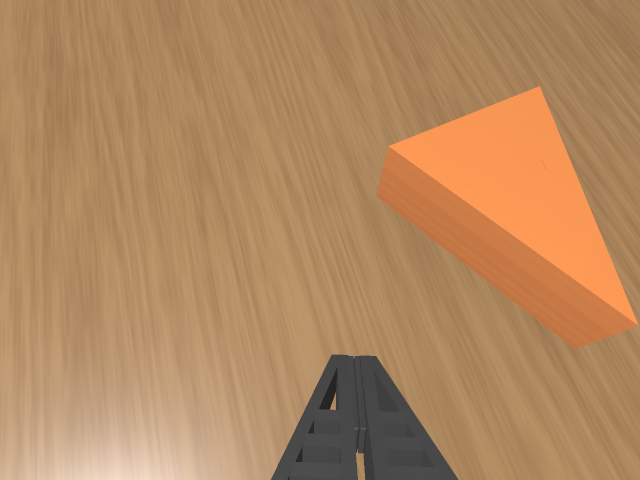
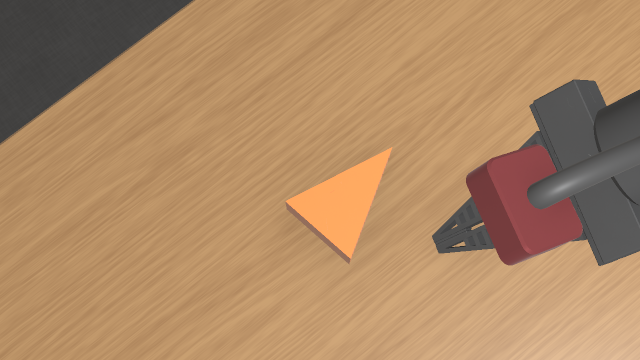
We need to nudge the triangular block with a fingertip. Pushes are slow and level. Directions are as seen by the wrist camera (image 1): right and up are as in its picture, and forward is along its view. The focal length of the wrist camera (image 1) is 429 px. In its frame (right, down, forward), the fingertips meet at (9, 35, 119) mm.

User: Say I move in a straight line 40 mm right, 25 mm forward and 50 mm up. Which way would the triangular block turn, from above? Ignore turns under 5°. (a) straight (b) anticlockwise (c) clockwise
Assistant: c

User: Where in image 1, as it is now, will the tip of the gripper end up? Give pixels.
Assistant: (467, 195)
